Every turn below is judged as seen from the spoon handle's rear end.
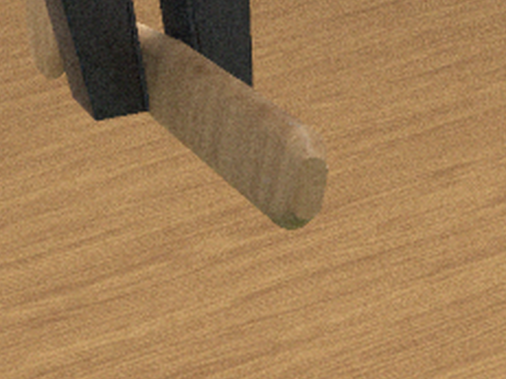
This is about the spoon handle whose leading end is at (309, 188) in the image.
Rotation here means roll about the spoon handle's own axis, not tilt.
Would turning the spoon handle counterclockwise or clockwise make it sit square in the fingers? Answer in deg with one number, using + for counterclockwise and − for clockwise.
-18
